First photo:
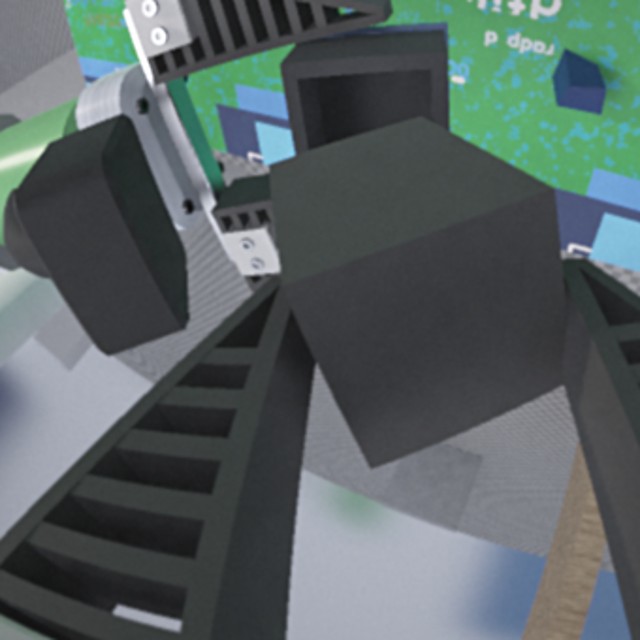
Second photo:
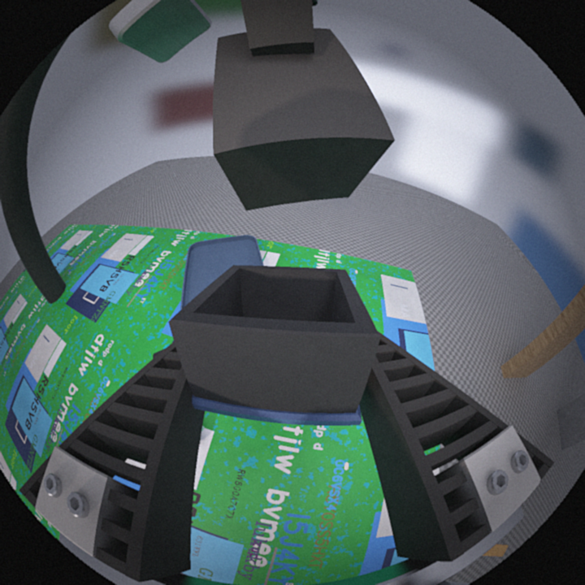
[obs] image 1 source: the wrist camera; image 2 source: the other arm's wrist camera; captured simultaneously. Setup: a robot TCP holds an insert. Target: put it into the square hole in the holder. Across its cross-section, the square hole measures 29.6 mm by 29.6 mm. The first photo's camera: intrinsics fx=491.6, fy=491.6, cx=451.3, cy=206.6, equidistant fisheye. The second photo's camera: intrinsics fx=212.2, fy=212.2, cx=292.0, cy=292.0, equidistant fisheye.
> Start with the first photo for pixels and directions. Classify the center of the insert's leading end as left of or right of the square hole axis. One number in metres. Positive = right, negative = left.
0.0016

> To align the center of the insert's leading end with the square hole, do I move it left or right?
Left

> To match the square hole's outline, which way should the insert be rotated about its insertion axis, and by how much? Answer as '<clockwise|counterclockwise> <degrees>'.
clockwise 8

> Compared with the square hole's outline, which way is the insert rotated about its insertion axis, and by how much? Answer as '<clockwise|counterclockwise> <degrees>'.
counterclockwise 8

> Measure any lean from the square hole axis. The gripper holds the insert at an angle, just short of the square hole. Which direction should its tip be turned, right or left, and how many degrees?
Right, 14 degrees

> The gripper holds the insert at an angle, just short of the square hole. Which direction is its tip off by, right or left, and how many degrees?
Left, 14 degrees

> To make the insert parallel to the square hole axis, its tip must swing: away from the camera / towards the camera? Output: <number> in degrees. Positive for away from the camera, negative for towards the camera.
-16

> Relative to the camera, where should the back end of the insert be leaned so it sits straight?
Away from the camera

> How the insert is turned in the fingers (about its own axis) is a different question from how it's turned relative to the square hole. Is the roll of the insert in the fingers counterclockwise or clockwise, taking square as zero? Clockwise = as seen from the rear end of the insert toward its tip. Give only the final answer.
Counterclockwise

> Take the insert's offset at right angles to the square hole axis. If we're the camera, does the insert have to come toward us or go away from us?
toward us
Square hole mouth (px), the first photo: (369, 134)
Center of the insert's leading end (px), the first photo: (366, 211)
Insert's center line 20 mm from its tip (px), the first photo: (394, 255)
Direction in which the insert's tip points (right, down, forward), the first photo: [-0.37, -0.33, 0.87]
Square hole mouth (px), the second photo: (280, 287)
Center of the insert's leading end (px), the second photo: (302, 179)
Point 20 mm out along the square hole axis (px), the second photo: (281, 199)
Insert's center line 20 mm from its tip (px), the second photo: (288, 113)
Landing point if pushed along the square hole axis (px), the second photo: (299, 287)
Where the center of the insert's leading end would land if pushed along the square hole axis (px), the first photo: (373, 151)
